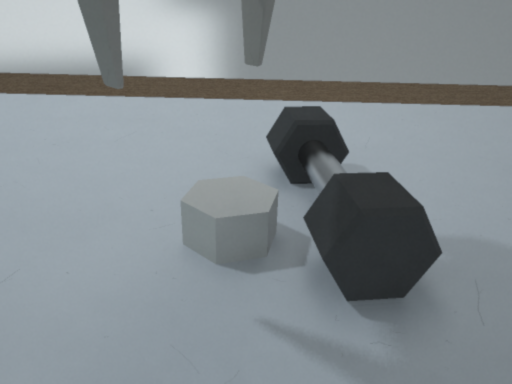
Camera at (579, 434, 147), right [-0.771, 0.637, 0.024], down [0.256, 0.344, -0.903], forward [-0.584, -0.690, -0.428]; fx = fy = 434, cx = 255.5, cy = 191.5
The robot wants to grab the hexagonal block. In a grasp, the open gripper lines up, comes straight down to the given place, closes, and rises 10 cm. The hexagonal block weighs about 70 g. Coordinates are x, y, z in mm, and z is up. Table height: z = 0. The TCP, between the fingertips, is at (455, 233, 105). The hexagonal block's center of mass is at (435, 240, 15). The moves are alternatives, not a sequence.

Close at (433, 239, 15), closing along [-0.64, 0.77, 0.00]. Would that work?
Yes

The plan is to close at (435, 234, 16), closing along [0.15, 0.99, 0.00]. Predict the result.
It's held firmly, and lifts cleanly.

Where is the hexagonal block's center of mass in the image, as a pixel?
(231, 216)
